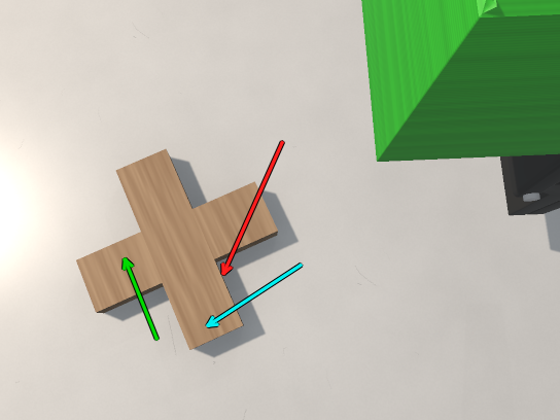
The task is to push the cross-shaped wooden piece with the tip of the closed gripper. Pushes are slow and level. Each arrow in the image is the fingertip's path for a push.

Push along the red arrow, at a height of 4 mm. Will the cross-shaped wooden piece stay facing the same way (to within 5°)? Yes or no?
No
